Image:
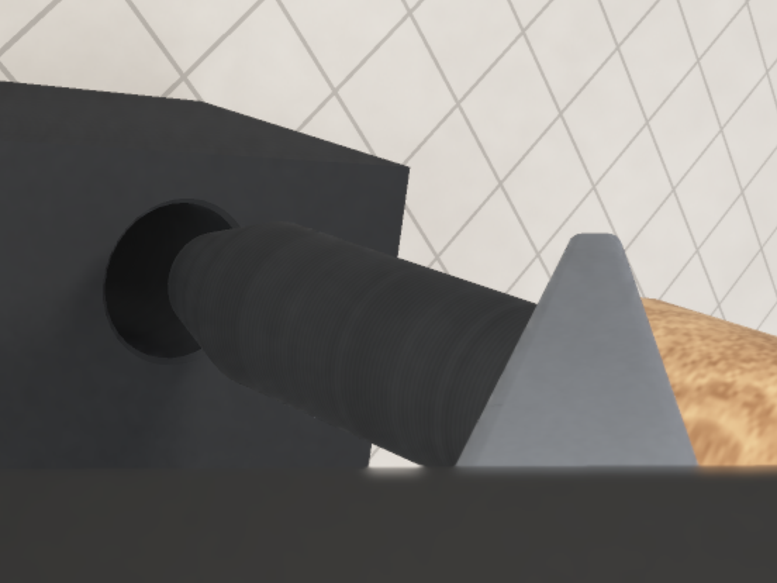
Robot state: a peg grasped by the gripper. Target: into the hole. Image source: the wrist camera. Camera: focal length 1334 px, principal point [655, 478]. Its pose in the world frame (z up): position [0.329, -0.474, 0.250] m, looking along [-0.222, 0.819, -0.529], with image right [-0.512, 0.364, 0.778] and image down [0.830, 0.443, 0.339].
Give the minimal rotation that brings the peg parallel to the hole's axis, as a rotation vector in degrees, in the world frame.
[-2, 1, 0]

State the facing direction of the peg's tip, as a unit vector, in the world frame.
[0.02, 0.03, -1.00]

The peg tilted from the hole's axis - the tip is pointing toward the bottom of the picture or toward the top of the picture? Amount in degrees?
1° down

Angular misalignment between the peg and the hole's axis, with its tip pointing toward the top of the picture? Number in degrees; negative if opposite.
-1

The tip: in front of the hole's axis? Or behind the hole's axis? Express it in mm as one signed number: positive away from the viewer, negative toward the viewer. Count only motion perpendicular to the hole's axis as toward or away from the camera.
-3

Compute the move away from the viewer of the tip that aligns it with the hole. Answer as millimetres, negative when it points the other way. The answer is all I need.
3

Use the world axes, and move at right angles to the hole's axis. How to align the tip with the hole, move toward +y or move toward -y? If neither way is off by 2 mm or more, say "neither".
+y

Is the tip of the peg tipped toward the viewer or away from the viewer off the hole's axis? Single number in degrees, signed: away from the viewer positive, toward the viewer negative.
1

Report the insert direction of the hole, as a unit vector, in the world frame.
[0.00, 0.00, -1.00]

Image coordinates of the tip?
[212, 282]

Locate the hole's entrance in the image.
[181, 283]

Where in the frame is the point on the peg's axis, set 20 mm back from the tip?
[314, 322]

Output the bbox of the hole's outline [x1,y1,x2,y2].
[108, 204, 248, 359]

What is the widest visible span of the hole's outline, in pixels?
159

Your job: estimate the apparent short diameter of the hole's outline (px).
136

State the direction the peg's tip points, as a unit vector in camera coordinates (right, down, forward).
[-0.78, -0.31, 0.55]

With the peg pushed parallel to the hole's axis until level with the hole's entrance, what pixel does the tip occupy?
[167, 262]

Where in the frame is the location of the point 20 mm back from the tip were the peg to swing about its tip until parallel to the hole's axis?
[315, 326]
